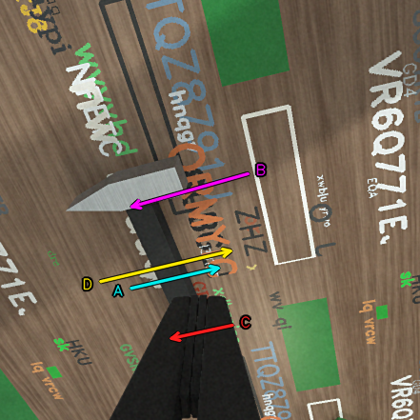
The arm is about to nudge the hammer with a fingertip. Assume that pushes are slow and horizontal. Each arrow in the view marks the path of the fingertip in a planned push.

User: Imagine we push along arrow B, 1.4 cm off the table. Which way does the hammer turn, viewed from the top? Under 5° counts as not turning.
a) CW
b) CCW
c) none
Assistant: c

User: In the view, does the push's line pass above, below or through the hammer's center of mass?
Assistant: Through it

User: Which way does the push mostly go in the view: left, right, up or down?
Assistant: left

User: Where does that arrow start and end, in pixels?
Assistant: From [248, 173] to [132, 206]
